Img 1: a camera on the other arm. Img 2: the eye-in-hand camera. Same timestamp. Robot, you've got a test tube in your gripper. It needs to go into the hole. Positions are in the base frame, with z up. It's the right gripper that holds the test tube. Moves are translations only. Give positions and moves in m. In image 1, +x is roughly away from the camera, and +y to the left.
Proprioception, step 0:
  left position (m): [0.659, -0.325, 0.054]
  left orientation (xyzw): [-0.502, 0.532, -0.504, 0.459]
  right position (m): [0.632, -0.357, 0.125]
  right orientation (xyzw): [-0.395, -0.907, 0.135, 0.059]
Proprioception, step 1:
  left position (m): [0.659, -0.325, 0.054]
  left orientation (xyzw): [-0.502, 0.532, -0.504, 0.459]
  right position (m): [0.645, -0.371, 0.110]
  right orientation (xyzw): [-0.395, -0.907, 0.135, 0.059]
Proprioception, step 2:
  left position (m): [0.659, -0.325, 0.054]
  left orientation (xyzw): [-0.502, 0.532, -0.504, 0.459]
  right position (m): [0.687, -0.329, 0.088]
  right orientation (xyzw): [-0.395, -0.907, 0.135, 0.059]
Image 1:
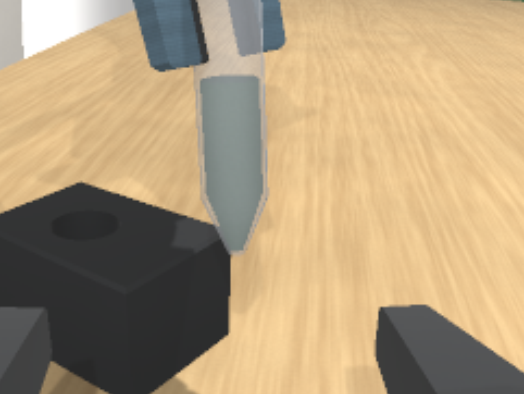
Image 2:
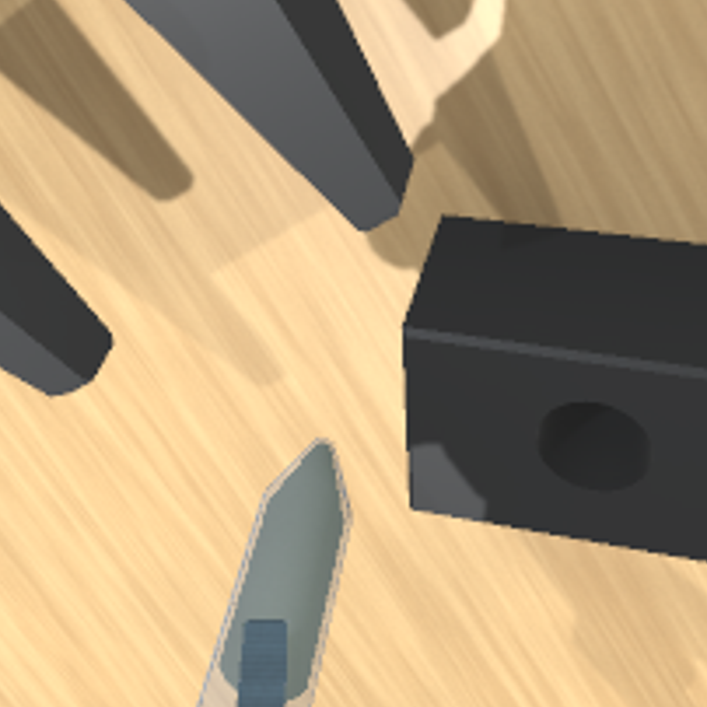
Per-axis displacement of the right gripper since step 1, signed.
[0.042, 0.042, -0.022]

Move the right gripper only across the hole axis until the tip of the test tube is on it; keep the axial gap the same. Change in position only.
[0.020, 0.029, 0.000]

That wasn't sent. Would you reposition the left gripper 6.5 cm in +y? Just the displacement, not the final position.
[0.000, 0.065, 0.000]
